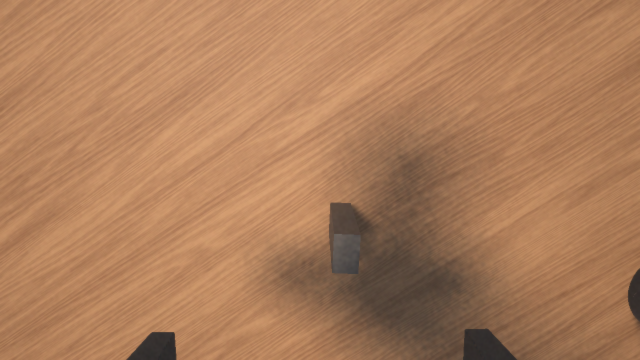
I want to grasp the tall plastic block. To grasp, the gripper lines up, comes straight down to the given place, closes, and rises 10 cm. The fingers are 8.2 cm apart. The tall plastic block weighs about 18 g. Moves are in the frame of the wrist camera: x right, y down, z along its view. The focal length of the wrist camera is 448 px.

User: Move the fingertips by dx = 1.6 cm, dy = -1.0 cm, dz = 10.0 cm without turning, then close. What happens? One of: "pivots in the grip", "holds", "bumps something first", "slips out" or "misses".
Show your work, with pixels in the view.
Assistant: Open fingertips: [271, 258] and [432, 256]
Their height above the table: 7.3 cm
Way in: clear.
Between the pads: nothing. They close 0.3 cm short of it.
Answer: misses
